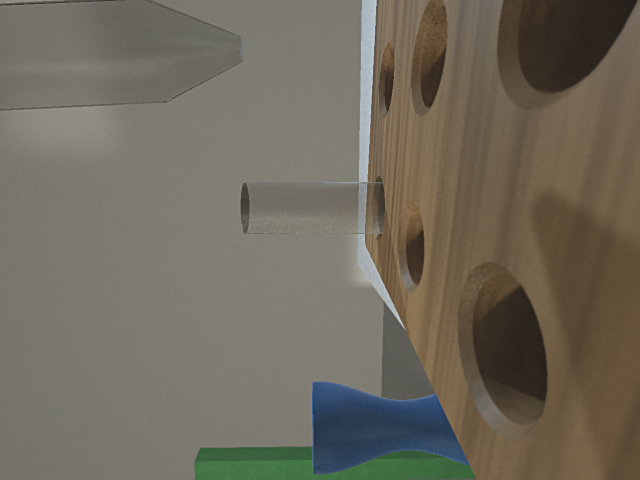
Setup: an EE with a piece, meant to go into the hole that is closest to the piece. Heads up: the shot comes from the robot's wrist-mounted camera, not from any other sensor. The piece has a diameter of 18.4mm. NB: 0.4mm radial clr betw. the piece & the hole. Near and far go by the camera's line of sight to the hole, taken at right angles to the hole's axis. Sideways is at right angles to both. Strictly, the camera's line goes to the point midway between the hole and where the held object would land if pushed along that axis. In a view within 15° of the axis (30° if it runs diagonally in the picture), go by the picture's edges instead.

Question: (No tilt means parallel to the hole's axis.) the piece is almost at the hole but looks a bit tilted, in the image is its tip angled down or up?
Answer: its tip is angled up.
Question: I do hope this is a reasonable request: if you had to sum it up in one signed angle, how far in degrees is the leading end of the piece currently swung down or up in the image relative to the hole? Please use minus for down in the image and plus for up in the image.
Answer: +3°
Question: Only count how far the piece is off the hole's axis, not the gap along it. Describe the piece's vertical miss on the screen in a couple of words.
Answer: Too far up
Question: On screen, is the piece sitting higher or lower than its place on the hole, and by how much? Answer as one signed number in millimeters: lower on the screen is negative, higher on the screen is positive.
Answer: +2 mm
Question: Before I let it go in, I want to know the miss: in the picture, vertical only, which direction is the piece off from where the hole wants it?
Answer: Up
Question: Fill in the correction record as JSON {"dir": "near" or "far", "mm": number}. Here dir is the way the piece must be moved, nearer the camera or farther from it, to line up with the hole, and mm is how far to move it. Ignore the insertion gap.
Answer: {"dir": "far", "mm": 3}
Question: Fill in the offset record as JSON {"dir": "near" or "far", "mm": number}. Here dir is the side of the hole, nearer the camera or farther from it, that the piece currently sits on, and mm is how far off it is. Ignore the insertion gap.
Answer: {"dir": "near", "mm": 3}
